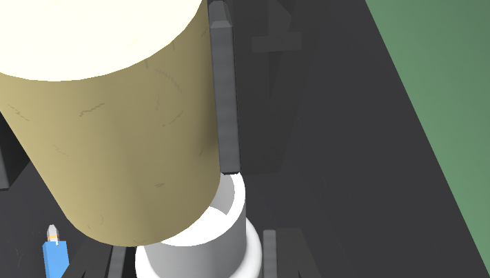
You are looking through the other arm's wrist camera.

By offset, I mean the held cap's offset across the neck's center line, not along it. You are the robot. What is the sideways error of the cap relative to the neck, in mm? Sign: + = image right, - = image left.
-5.3 mm

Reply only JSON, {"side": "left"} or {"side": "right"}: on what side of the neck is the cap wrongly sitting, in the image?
{"side": "left"}

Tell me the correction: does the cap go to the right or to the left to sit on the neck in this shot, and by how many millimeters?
To the right, 5.3 millimeters

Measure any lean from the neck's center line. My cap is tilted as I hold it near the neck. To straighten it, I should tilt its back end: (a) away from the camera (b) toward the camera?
a

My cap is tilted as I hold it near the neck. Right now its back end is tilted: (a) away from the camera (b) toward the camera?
b

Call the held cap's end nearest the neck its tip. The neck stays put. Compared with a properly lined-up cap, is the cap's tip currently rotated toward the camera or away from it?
The tip is rotated 2° away from the camera.
